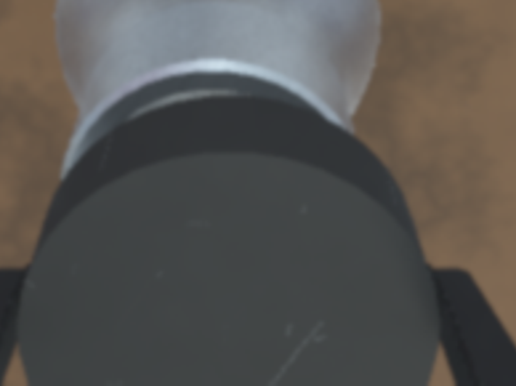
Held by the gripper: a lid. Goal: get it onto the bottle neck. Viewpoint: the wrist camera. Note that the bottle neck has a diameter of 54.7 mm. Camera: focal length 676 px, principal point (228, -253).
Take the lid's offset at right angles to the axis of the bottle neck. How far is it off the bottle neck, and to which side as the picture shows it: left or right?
3 mm to the right
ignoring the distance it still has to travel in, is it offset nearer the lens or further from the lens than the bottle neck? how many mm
nearer the lens, 1 mm
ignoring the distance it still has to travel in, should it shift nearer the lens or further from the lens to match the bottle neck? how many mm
further from the lens, 1 mm
